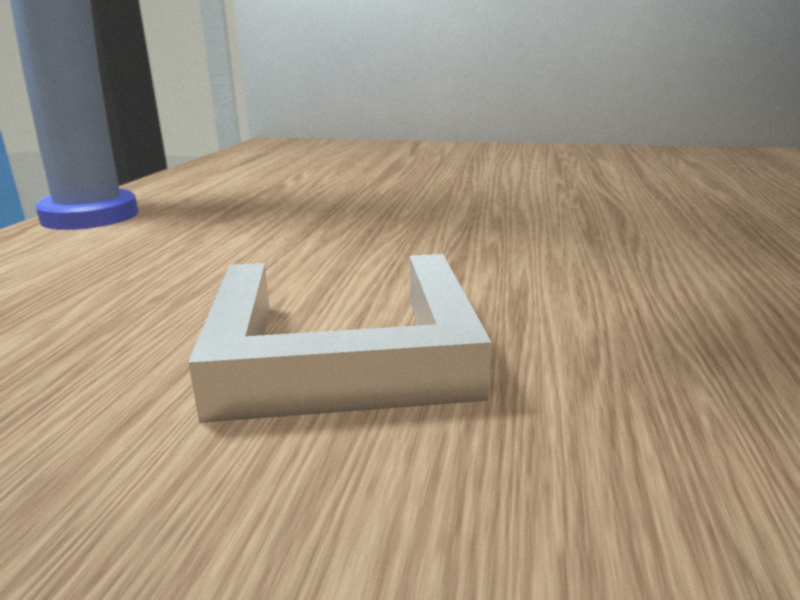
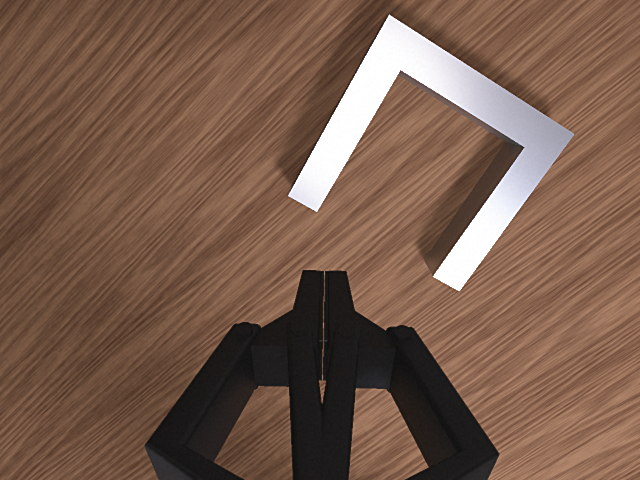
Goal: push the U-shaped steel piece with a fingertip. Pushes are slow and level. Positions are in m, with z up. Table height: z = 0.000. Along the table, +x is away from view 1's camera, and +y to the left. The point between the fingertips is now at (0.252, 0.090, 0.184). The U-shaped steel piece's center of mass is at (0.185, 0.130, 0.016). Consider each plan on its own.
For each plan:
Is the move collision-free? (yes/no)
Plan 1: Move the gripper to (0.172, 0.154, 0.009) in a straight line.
no
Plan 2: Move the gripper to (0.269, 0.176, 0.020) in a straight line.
yes
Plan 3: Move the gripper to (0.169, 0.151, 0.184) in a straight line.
yes
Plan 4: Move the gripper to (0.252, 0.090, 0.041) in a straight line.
yes
